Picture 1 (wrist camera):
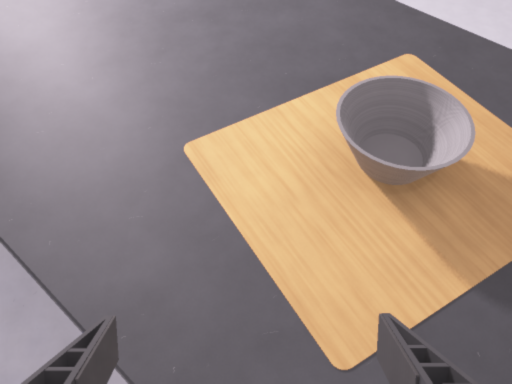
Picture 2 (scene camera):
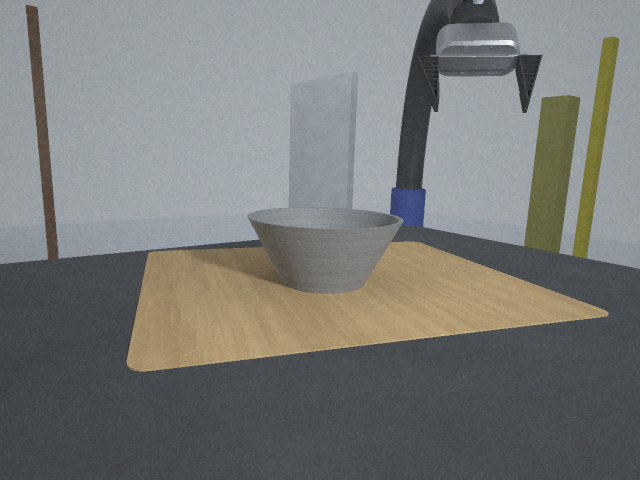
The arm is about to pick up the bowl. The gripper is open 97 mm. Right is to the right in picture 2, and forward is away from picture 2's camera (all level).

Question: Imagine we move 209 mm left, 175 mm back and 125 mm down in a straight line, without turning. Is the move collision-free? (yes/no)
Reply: no
